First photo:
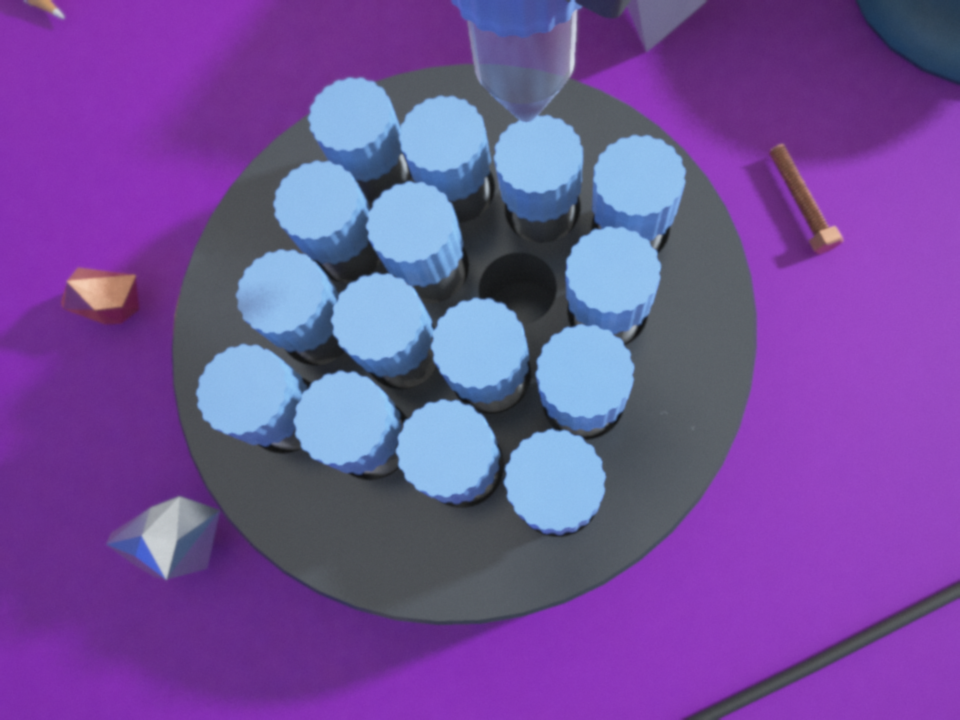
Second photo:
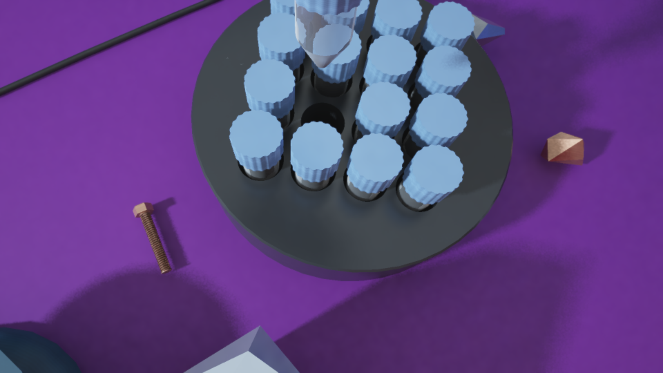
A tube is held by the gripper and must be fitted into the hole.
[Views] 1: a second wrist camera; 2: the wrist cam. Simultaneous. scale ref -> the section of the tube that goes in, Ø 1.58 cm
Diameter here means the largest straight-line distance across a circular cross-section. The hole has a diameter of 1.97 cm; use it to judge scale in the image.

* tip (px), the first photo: (526, 112)
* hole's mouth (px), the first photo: (517, 288)
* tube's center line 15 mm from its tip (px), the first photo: (523, 56)
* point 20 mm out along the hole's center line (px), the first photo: (511, 255)
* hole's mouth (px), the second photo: (322, 122)
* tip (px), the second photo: (321, 62)
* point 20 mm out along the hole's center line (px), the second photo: (326, 99)
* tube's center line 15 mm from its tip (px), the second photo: (324, 29)
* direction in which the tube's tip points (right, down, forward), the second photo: [-0.05, 0.32, 0.94]
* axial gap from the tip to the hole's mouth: 59.4 mm
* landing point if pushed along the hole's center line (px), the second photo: (312, 142)
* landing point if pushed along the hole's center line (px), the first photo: (540, 252)

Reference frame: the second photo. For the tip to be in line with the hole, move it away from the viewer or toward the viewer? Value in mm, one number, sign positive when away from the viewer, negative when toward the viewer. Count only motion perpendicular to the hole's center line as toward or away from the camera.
10.6

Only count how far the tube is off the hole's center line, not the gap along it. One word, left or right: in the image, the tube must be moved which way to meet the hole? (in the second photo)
right

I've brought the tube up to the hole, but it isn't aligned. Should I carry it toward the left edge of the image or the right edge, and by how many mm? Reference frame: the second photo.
The right edge, 3.4 mm

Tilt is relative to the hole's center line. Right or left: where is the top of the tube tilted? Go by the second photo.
left

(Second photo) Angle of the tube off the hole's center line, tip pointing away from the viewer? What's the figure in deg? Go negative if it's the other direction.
-1

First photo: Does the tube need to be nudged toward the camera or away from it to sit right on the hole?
Toward it

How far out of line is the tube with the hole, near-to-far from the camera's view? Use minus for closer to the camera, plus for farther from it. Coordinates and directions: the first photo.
+8.7 mm
